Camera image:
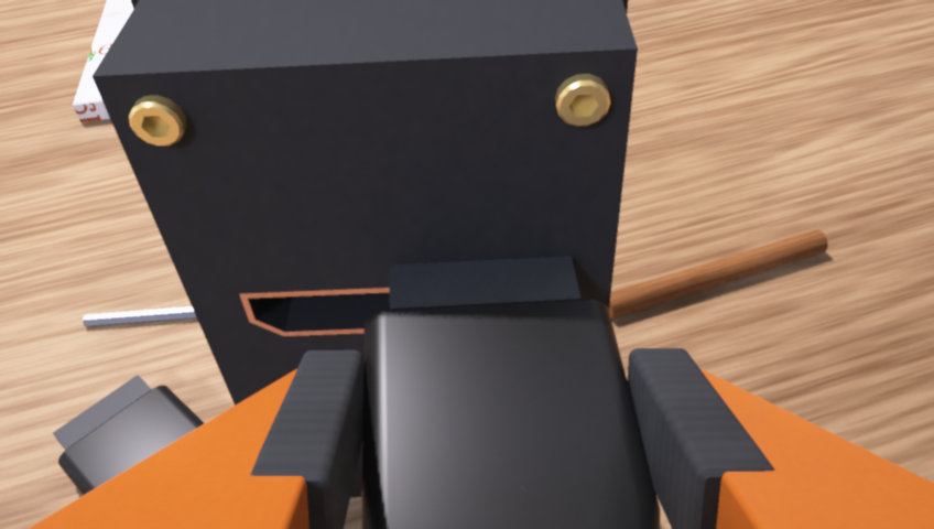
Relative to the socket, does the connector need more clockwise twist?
No.
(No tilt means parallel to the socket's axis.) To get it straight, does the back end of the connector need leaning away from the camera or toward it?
Toward the camera
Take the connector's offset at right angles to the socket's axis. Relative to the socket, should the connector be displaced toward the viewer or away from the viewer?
Away from the viewer
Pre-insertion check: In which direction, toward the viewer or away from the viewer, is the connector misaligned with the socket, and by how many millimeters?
Toward the viewer, 10 mm
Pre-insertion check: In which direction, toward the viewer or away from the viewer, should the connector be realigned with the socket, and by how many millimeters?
Away from the viewer, 10 mm
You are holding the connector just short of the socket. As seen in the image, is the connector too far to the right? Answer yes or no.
Yes
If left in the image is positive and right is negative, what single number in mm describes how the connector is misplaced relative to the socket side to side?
-19 mm
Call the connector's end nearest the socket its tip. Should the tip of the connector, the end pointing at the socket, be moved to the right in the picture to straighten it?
Yes
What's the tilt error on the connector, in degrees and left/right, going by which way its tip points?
4° left
